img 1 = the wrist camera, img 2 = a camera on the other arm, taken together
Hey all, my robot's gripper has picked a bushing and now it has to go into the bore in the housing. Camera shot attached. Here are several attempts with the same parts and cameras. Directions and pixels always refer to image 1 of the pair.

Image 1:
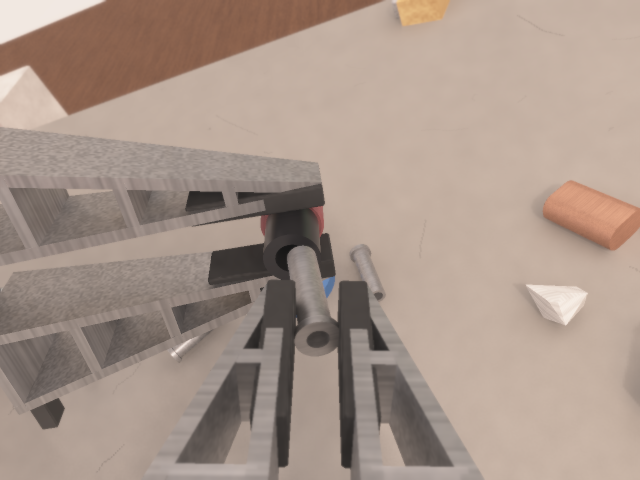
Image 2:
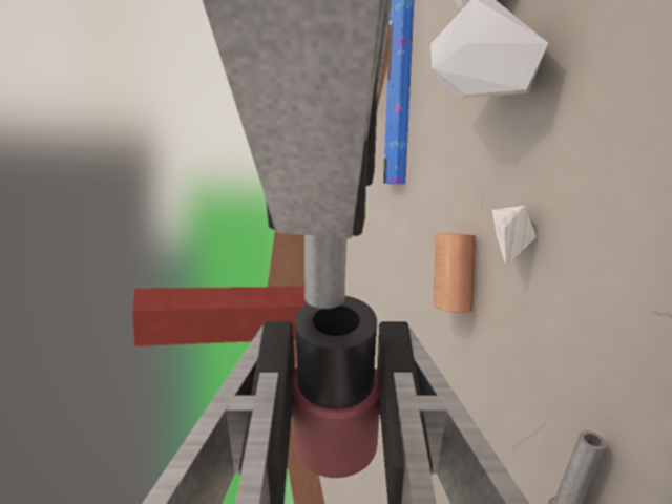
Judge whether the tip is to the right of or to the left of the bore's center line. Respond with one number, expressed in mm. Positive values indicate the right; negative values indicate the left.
2
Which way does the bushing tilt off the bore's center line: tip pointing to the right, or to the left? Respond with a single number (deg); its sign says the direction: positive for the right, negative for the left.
-6
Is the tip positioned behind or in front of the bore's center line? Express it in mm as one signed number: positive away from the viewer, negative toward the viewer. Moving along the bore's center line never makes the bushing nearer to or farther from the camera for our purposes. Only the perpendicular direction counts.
-2
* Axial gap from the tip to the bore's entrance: 3 mm

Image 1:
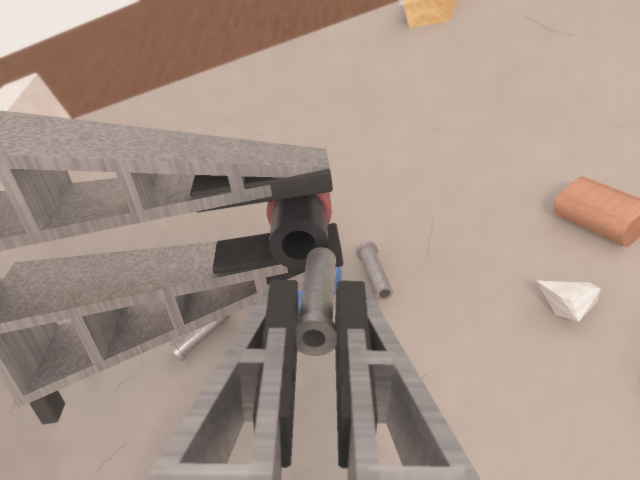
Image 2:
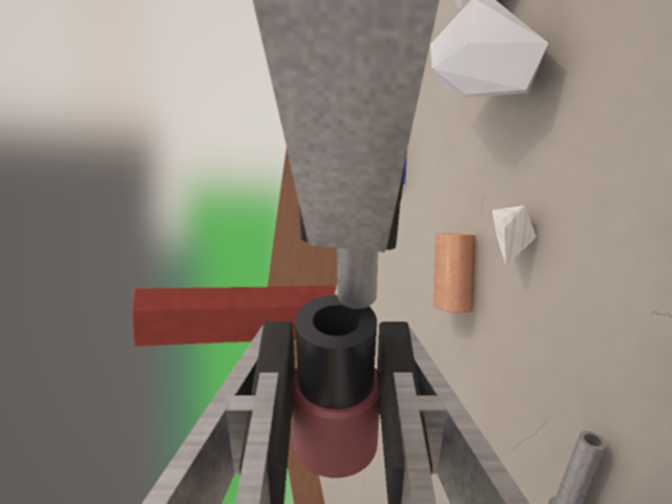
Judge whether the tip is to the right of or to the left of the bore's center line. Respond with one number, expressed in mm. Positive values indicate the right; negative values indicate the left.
6
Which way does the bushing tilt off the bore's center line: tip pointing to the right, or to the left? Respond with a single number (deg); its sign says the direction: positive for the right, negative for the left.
5
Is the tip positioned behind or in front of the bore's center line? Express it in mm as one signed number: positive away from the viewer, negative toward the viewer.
3
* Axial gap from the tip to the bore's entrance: 2 mm
